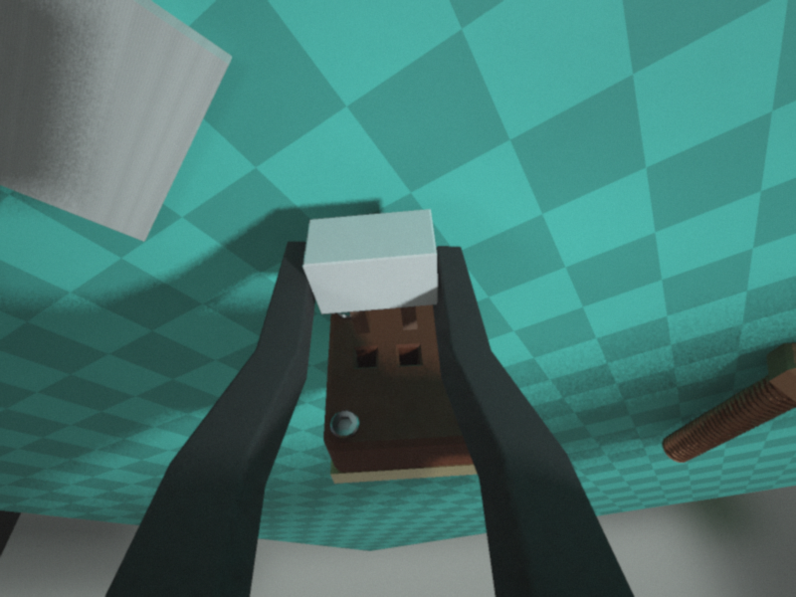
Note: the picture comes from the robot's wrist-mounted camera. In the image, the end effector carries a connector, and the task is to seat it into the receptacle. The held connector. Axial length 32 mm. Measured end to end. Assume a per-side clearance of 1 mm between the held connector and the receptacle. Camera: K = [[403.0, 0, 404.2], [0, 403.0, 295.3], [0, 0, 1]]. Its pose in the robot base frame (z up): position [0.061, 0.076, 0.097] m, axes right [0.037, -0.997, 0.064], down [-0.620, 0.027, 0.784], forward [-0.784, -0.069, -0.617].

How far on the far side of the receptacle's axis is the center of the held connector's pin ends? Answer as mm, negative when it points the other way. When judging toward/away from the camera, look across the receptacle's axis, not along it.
2.1
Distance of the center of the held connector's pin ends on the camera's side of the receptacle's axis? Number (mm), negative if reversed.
-2.1
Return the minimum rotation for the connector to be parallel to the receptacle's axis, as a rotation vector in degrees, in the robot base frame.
[0, 0, -5]
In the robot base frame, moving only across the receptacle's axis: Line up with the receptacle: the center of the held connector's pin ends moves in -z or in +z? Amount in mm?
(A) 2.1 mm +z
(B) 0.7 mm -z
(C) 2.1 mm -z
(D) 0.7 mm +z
A
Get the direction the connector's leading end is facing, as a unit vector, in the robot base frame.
[-0.99, -0.11, 0.00]
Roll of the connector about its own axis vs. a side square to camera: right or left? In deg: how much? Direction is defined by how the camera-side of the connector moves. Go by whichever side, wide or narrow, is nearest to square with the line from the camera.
7.7° left
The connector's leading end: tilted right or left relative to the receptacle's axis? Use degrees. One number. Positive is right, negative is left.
4.7
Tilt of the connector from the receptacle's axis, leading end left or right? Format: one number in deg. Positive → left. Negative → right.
-4.7
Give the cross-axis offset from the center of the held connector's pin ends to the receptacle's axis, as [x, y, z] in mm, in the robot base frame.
[0.0, 0.2, 2.1]
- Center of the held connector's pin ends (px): (386, 325)
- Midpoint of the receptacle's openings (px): (387, 356)
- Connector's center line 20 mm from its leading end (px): (376, 274)
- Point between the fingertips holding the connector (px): (375, 262)
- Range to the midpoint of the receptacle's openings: 11.3 cm
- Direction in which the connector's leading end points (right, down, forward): [0.07, 0.61, 0.79]
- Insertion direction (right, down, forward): [-0.01, 0.62, 0.79]
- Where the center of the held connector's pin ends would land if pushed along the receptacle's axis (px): (387, 349)
